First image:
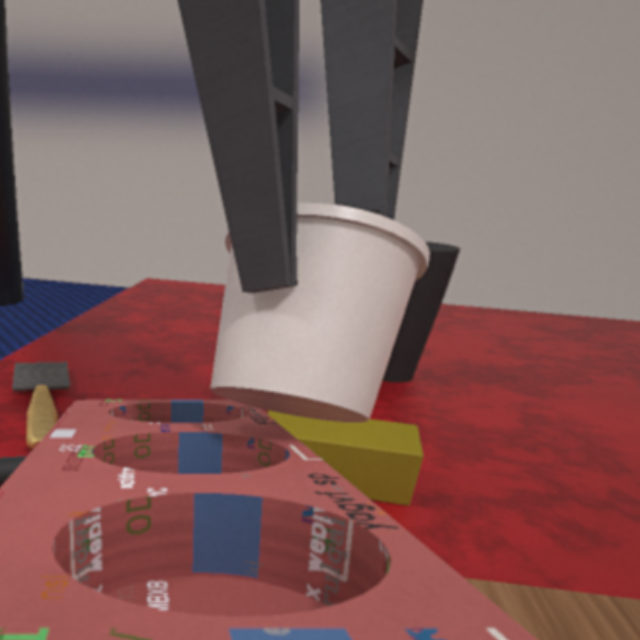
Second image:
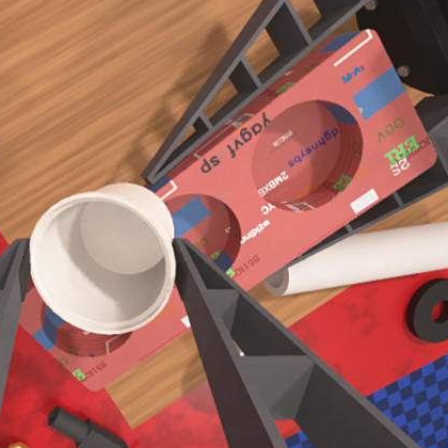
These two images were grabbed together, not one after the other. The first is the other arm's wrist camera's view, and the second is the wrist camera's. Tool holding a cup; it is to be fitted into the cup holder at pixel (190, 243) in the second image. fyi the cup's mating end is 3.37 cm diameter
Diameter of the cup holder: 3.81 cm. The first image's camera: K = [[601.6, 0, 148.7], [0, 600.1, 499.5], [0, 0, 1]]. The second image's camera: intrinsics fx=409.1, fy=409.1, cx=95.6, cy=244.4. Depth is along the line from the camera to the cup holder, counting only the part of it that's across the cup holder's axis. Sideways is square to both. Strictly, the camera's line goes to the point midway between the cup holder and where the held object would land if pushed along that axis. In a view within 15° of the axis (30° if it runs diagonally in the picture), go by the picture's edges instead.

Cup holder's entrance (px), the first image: (189,449)
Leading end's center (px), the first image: (287,405)
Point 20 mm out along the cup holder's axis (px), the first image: (192,343)
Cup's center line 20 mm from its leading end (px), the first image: (309,312)
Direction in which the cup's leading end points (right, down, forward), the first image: [-0.21, 0.97, 0.07]
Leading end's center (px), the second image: (124,231)
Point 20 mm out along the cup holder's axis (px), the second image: (204,266)
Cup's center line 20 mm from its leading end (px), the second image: (110,250)
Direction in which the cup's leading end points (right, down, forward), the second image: [0.28, -0.33, 0.90]
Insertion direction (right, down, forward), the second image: [-0.02, -0.37, 0.93]
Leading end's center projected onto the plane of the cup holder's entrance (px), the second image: (123,224)
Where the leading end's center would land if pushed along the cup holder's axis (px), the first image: (285,435)
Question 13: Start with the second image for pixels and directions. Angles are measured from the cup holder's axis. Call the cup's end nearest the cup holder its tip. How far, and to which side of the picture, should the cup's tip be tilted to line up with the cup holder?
15.1° to the left
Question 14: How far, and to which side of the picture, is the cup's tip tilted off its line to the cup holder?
15.1° to the right
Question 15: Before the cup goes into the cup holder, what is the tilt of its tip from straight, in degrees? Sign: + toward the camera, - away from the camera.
-9.3°
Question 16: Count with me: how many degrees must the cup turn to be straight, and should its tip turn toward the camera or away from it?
9.3 degrees, toward the camera.
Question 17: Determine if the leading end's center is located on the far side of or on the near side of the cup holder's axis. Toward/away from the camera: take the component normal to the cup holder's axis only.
Near side
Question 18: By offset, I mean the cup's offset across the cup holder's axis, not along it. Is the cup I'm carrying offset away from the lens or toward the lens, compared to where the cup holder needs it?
It's offset toward the lens.
